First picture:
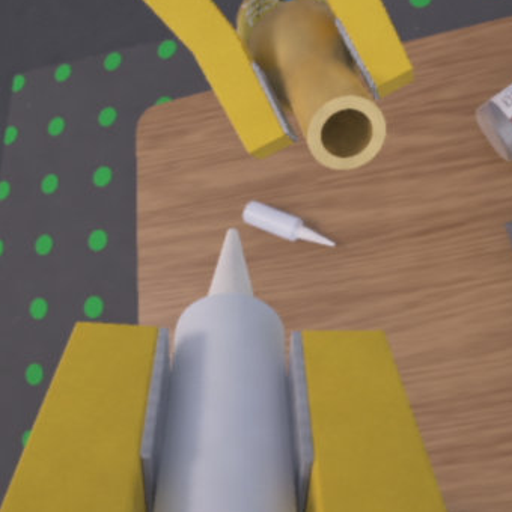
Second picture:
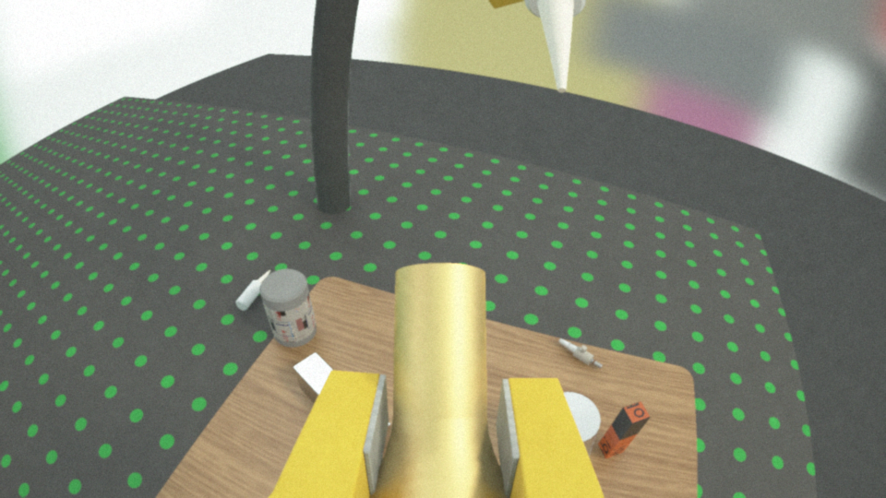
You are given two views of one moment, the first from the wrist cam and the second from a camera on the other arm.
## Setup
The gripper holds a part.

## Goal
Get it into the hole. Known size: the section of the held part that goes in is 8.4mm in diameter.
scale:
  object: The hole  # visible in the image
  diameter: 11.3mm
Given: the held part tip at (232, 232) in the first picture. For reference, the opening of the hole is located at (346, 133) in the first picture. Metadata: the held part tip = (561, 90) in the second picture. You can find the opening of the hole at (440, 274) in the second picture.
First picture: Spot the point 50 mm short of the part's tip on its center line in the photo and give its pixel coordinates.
(226, 478)
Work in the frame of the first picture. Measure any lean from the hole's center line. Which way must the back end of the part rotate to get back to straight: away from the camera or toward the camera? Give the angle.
Away from the camera, 2°
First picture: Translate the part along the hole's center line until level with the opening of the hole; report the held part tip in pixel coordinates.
(219, 144)
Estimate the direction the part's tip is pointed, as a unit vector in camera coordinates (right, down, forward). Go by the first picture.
[0.00, -0.38, 0.92]
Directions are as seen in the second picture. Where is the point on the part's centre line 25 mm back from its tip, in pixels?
(555, 3)
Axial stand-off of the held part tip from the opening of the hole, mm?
34 mm
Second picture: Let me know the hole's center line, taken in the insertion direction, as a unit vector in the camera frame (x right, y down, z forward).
[0.00, 0.96, -0.28]
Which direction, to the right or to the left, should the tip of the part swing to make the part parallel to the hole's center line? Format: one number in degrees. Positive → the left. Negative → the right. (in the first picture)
5
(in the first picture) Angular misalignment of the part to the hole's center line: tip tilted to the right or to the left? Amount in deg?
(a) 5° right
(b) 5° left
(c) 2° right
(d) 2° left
a
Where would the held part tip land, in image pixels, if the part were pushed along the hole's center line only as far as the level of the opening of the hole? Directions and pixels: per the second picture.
(582, 258)
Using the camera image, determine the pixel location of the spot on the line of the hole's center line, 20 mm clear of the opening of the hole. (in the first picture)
(371, 177)
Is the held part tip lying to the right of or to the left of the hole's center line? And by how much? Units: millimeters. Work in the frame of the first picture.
Left, 26 mm
